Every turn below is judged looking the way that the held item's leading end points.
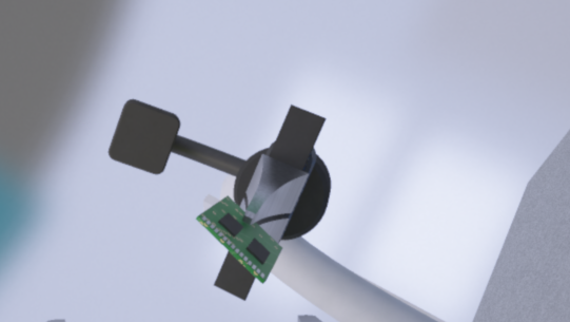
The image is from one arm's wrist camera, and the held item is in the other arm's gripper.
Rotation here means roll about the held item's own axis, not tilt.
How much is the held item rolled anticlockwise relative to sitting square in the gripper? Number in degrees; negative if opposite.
20
